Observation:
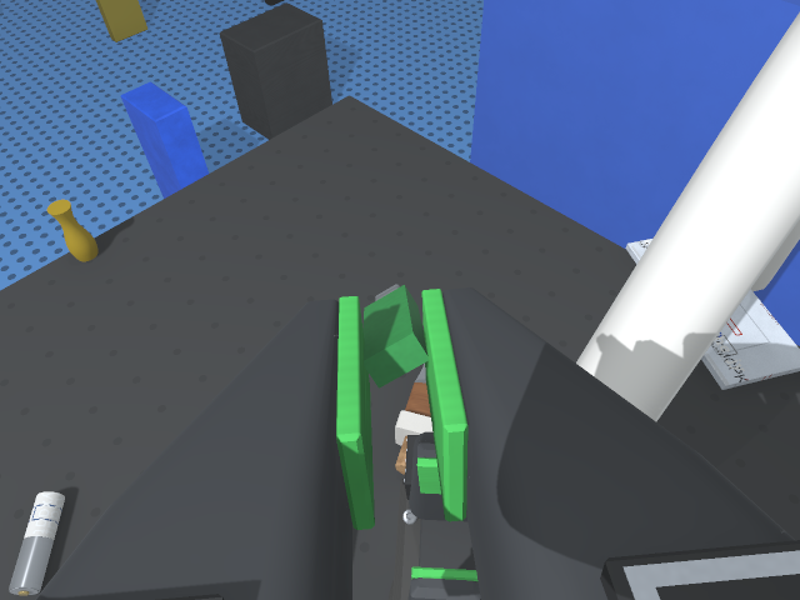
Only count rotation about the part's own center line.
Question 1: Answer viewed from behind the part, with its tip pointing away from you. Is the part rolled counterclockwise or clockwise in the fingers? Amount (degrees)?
Counterclockwise, 26.2°
